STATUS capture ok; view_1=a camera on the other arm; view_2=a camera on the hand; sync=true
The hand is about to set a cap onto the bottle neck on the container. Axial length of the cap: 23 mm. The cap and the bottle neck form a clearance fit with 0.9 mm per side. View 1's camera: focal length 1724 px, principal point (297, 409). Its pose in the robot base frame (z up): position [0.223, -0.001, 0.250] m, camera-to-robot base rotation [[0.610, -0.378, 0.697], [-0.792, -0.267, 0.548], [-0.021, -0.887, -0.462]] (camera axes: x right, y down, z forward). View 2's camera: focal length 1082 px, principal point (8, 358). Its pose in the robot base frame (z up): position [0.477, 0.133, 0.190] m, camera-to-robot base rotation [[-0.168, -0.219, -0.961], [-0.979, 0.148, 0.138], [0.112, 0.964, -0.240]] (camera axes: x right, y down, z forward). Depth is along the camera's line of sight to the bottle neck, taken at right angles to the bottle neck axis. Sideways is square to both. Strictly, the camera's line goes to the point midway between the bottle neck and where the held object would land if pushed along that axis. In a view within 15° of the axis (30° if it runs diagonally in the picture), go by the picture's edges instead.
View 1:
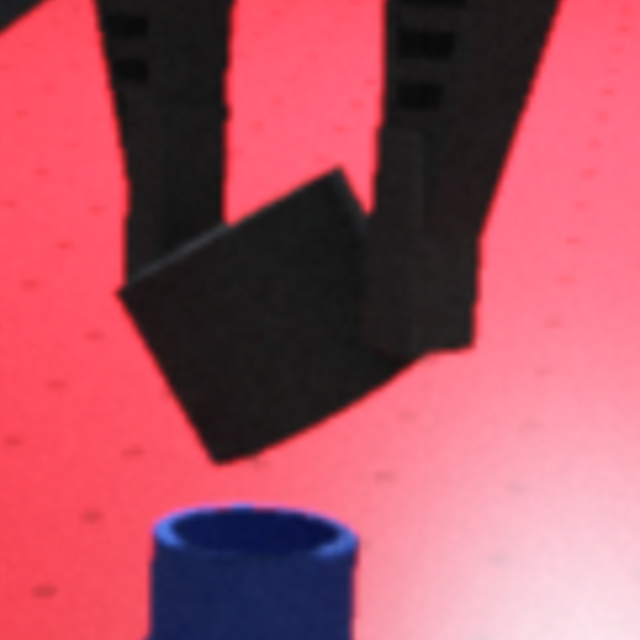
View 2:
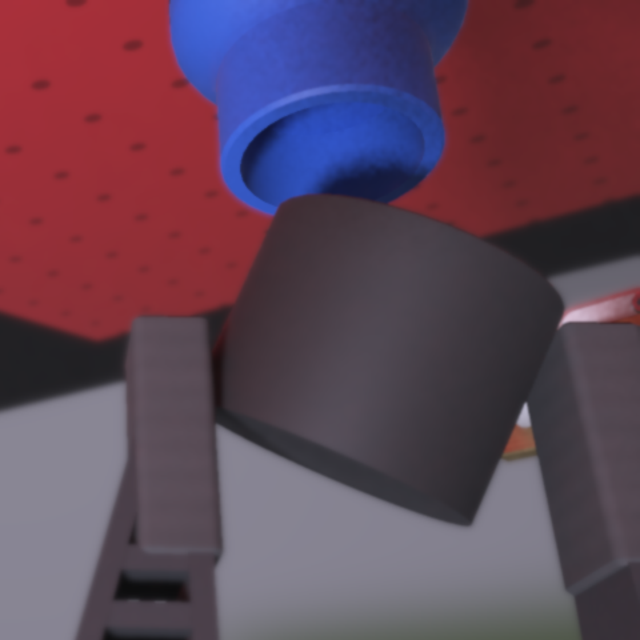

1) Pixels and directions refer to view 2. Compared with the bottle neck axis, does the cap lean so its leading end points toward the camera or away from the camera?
Toward
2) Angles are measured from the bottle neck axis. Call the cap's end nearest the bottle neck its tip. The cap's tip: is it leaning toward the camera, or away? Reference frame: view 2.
toward
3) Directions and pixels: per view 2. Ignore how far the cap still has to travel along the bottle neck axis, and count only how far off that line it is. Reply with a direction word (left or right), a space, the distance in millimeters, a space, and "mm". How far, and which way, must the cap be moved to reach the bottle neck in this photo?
left 7.2 mm
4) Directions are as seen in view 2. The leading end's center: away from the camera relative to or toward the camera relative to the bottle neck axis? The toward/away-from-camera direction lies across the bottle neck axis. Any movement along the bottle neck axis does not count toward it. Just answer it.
Toward
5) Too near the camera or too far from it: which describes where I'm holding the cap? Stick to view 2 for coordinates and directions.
Too near the camera.
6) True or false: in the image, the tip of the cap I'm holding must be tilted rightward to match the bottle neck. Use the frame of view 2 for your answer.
False
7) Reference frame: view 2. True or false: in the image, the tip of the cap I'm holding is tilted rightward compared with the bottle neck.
True
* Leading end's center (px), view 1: (324, 402)
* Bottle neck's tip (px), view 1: (255, 530)
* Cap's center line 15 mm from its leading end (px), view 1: (261, 288)
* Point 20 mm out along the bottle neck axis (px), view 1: (261, 363)
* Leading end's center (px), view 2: (414, 260)
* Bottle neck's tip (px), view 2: (330, 161)
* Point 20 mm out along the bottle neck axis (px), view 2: (347, 313)
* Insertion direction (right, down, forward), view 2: [0.05, -0.89, 0.46]
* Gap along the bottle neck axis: 16.0 mm
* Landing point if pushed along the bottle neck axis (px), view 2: (396, 137)
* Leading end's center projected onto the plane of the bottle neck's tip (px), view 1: (318, 535)
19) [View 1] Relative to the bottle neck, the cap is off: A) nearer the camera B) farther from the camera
A
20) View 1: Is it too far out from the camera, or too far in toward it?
Too far in toward the camera, 1.3 mm.
